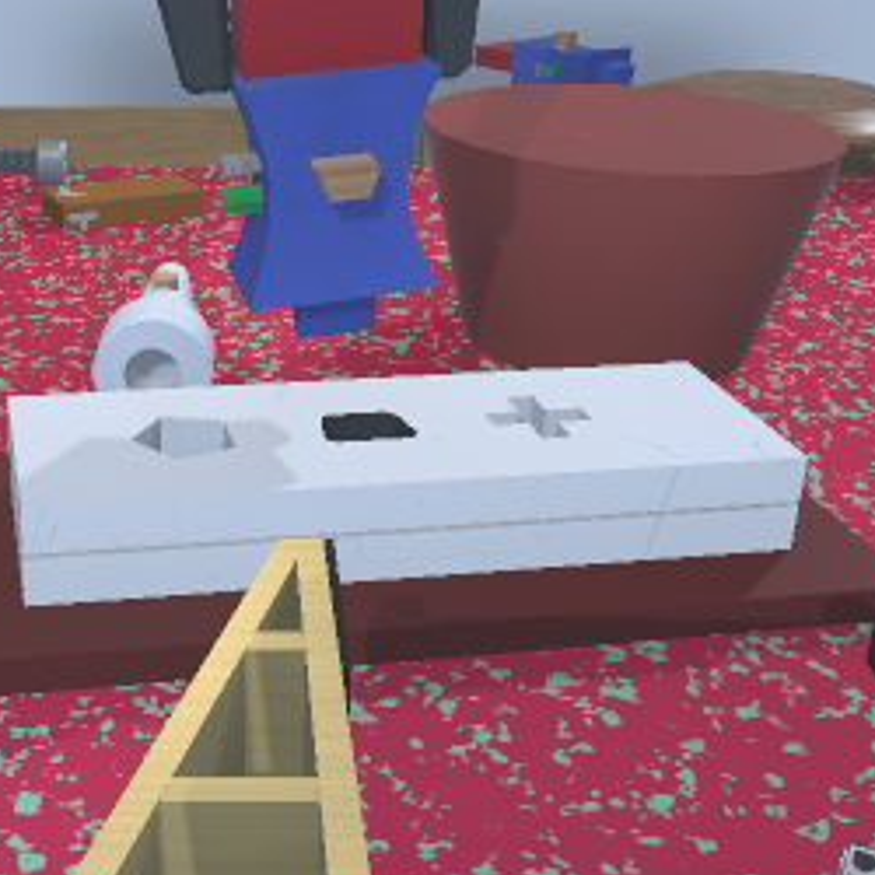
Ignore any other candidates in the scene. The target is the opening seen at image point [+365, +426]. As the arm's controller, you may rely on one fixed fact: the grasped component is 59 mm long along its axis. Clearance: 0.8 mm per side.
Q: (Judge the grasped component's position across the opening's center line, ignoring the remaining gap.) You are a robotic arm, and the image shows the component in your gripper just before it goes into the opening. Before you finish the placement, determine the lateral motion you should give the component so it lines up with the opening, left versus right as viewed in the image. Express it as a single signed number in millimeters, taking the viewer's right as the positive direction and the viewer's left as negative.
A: +6.0 mm
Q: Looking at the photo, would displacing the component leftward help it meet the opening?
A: No
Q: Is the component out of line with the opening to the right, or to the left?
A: left
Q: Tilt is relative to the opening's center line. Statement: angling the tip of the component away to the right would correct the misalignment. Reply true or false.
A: false
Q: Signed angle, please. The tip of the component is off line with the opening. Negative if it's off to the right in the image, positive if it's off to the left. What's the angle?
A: -3.4°
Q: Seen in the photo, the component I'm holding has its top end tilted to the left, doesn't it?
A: Yes
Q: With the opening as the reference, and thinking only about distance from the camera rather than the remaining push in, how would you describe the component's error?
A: Further from the camera than the target
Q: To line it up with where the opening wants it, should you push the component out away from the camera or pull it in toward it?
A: Pull in
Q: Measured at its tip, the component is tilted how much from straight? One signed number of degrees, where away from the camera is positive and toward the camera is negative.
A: +6.7°
